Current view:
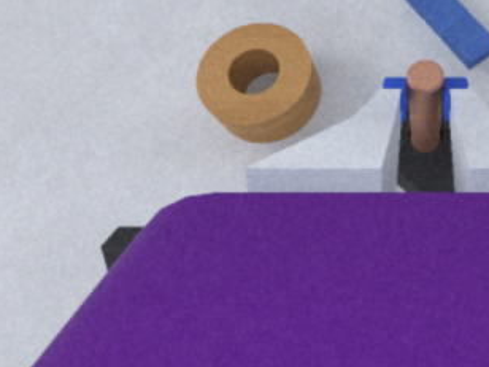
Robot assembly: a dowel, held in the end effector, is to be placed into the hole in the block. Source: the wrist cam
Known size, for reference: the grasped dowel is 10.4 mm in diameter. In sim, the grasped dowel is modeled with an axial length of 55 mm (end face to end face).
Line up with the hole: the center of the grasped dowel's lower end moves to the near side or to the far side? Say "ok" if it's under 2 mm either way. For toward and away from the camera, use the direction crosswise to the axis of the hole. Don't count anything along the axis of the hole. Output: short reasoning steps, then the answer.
Tip at [425, 139], hole at [426, 131]
Gap along the axis ≈ 3.9 mm
Pushed straight in, it lands at [425, 143]
Its miss has a component of 12.3 px to the near side
Scale that way ≈ 2.47 px/mm
Offset = 12.3 / 2.47 = 5.0 mm
Answer: Far side
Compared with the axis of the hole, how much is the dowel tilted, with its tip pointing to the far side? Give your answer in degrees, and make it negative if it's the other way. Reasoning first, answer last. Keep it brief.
If it were straight, the dowel would be seen about 21° from end-on
It's seen about 19° from end-on
Its rear end leans 21 - 19 = 2° to the near side, so its tip points to the far side
Answer: 2
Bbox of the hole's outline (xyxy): [408, 114, 443, 147]
